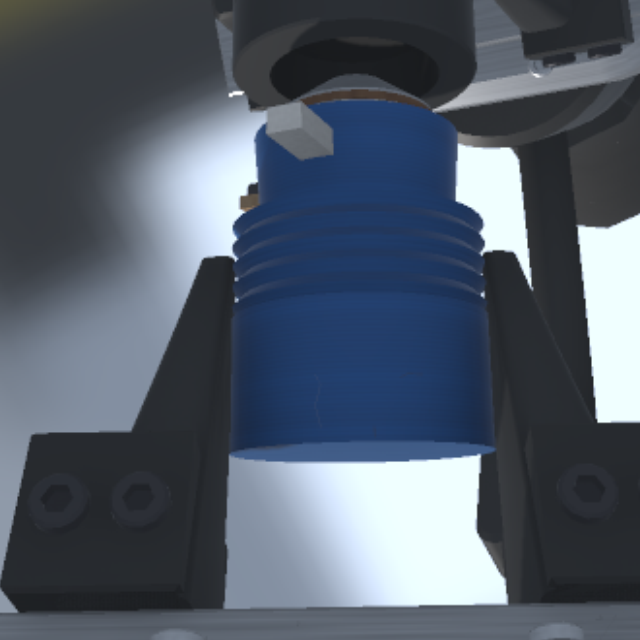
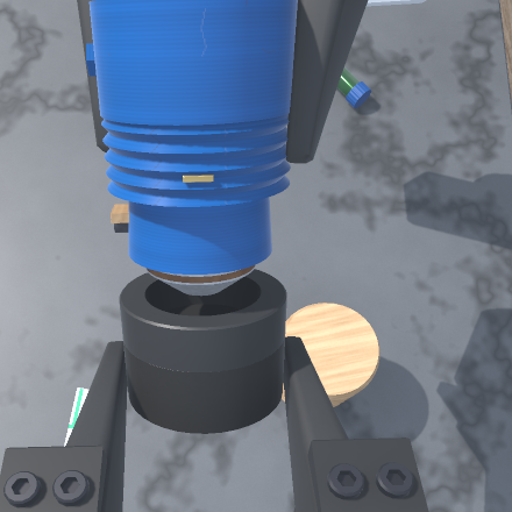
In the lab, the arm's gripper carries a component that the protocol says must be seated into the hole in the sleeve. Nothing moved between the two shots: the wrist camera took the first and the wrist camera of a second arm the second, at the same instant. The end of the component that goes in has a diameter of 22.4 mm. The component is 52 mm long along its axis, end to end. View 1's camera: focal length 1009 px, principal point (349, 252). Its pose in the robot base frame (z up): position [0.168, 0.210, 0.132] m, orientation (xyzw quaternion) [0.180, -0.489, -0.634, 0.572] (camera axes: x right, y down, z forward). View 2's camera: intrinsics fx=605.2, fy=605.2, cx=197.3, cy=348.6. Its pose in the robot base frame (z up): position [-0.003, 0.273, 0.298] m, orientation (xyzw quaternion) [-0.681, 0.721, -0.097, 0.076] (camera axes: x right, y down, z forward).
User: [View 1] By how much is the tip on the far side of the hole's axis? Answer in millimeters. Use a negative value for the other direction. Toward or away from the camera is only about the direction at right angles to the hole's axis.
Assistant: 0.8

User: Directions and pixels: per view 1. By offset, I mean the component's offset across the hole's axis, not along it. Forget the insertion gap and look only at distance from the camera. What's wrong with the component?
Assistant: Too far from the camera.
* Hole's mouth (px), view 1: (354, 77)
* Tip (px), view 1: (355, 88)
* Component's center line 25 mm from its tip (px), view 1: (358, 254)
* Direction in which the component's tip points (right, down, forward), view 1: [-0.02, -0.96, 0.27]
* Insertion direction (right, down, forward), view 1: [-0.02, -0.96, 0.27]
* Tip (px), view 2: (201, 287)
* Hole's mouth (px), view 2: (202, 291)
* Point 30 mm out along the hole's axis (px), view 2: (198, 142)
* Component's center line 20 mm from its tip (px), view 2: (198, 190)
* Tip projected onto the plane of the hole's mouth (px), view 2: (201, 292)
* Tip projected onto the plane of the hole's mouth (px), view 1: (354, 79)

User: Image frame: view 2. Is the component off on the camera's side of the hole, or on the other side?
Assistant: the camera's side

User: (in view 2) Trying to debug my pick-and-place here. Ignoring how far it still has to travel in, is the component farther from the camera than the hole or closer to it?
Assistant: Closer
